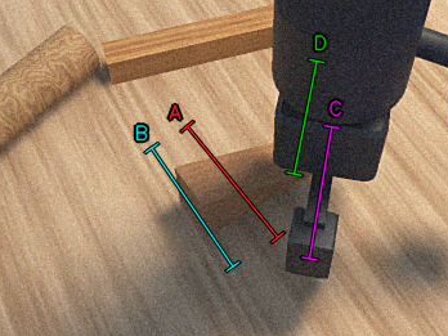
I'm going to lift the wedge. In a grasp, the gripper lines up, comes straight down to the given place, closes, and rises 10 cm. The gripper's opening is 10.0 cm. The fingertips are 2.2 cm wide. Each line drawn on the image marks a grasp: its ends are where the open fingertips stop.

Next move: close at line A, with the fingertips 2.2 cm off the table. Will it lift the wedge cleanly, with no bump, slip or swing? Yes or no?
Yes
